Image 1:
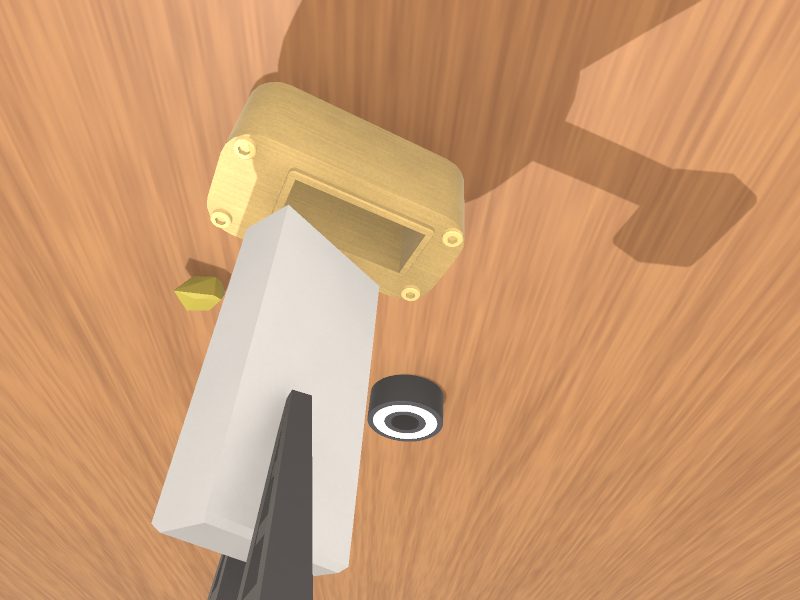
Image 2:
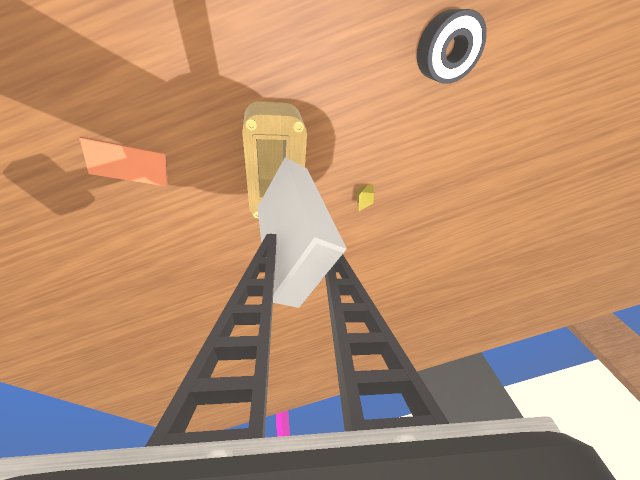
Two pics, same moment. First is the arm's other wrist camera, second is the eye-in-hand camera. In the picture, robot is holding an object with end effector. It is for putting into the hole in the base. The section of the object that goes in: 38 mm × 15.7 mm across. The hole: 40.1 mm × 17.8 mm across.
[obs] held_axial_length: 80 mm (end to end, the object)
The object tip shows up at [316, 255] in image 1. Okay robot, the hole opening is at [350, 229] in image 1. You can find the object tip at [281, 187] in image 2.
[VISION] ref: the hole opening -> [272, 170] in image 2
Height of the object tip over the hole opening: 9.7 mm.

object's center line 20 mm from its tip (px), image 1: [305, 310]
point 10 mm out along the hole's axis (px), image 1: [346, 252]
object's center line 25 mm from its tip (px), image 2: [287, 208]
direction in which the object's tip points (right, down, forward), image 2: [-0.24, -0.62, 0.75]
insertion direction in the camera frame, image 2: [-0.18, -0.65, 0.74]
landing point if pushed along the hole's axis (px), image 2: [280, 180]
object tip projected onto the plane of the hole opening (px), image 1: [322, 232]

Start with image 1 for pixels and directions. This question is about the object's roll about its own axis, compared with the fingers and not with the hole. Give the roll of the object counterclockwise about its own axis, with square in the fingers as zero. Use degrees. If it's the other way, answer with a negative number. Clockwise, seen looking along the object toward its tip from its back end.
-28

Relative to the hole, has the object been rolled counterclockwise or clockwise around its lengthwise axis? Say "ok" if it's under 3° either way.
clockwise

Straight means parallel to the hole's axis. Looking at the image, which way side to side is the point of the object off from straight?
Left

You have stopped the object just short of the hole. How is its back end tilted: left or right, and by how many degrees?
Right, 2°

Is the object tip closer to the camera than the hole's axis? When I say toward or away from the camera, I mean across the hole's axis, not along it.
no

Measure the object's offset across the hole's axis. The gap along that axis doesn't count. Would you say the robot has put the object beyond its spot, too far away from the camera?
Yes

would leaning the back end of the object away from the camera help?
no

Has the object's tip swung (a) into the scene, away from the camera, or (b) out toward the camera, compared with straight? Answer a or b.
b
